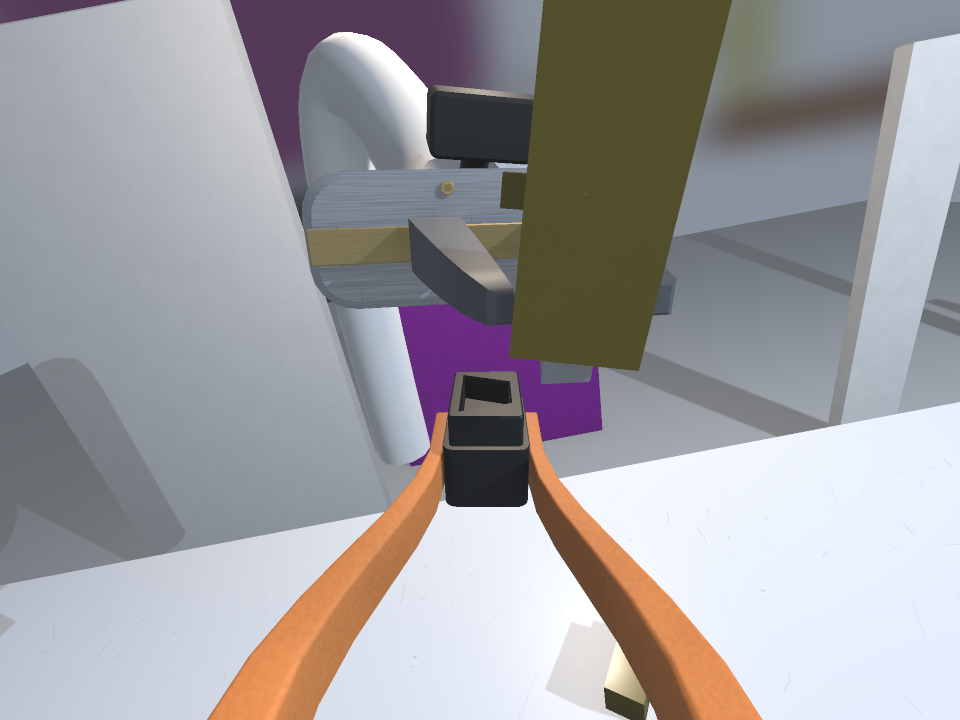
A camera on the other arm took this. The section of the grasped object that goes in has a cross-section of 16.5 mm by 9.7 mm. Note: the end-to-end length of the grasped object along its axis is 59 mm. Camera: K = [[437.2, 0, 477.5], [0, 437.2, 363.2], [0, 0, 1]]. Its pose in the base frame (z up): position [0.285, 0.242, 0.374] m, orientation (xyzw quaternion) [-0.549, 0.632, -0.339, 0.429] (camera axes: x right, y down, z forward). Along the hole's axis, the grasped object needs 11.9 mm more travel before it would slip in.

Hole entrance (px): [486, 391]
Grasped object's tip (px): [563, 369]
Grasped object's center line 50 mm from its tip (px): [609, 87]
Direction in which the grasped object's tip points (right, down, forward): [-0.06, 0.90, 0.43]
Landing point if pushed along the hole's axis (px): [560, 418]

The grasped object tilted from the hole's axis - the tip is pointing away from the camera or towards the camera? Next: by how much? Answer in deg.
Away, 2°

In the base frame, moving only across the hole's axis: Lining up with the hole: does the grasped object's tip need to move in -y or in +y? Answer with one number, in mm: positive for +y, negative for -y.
15.4

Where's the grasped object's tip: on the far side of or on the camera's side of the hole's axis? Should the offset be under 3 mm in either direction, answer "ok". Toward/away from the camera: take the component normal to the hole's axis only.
Camera's side

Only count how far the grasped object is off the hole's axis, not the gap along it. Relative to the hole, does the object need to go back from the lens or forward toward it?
Back from the lens, 12.1 mm.

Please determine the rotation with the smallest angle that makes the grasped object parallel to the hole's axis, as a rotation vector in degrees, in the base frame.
[-4, 3, 0]

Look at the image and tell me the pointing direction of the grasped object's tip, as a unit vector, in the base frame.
[0.03, 0.23, -0.97]

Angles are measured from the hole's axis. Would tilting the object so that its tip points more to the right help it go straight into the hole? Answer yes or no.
yes

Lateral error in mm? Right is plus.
17.3 mm

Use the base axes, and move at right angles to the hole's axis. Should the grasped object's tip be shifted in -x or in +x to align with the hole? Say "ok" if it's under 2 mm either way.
+x

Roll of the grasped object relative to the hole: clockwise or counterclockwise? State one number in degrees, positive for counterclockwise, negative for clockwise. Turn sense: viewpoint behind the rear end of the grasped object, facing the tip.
-5

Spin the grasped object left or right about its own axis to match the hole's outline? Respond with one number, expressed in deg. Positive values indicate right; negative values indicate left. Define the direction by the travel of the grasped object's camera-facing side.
5

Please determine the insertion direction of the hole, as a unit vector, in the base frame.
[-0.01, 0.15, -0.99]
